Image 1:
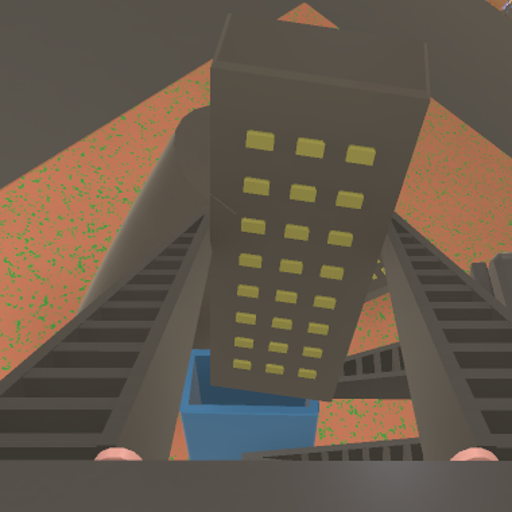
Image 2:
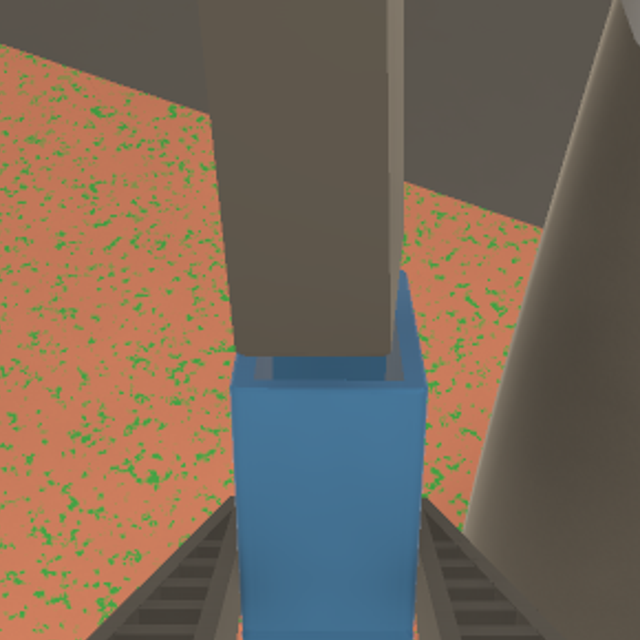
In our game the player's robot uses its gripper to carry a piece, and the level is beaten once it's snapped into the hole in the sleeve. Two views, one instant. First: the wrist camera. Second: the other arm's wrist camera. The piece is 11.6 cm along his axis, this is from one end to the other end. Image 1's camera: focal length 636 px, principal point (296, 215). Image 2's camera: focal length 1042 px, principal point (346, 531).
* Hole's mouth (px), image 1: (251, 380)
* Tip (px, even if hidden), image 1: (273, 370)
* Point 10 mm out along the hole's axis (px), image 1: (250, 363)
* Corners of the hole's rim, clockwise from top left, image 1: (194, 355), (309, 358), (310, 407), (188, 404)
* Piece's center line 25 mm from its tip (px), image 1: (280, 327)
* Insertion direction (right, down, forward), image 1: [-0.04, 0.70, 0.72]
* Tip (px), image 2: (329, 290)
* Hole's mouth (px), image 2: (329, 320)
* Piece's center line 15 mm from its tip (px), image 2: (323, 162)
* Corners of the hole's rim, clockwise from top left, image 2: (269, 272), (389, 273), (404, 380), (253, 379)
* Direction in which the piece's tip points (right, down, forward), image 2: [0.04, 0.81, 0.59]
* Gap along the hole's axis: 6.5 mm
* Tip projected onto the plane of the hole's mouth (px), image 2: (329, 341)
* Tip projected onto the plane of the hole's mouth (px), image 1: (273, 381)
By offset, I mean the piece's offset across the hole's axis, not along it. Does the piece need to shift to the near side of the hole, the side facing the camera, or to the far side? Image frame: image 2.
far
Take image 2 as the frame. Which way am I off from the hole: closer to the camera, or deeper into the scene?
Closer to the camera.
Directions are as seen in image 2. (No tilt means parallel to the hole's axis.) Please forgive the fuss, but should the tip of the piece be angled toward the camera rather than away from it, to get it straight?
Yes
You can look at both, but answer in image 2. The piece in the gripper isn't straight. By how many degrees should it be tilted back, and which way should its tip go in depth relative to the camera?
4°, tip toward the camera
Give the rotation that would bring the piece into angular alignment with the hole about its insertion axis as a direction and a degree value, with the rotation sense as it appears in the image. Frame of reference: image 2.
anticlockwise 6 deg
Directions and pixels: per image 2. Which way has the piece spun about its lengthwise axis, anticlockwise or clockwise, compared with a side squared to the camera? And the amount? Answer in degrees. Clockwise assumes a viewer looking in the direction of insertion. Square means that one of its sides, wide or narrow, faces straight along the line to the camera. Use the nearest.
7° clockwise
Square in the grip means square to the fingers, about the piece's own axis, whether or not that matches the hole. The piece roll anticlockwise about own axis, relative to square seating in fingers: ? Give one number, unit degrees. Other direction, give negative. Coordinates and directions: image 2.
-6
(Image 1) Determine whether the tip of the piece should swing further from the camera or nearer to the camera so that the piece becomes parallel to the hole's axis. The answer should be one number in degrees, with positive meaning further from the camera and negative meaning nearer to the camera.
-3
